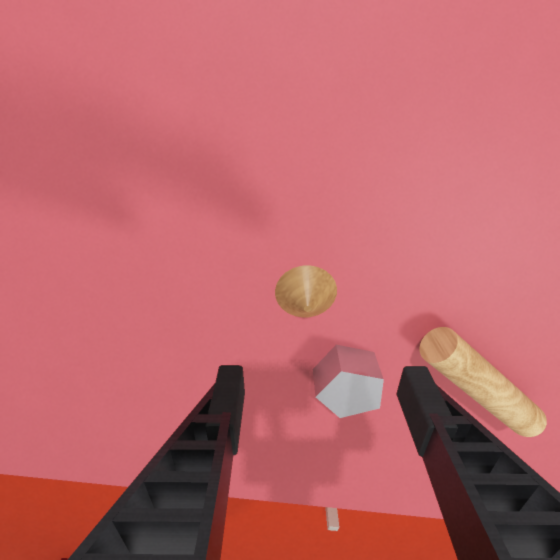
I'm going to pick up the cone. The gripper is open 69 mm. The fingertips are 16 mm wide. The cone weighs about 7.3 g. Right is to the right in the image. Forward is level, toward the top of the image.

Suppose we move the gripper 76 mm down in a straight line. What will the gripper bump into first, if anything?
Nothing
